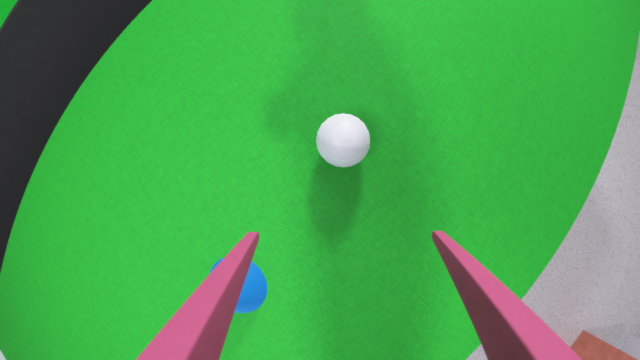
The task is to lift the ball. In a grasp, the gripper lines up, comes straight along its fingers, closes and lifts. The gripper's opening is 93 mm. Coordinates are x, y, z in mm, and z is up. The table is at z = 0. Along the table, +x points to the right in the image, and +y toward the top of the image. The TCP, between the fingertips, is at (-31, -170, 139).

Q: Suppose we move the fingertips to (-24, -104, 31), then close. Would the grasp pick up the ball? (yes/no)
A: yes

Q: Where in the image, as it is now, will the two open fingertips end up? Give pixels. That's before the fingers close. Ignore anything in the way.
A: (296, 142) and (397, 143)
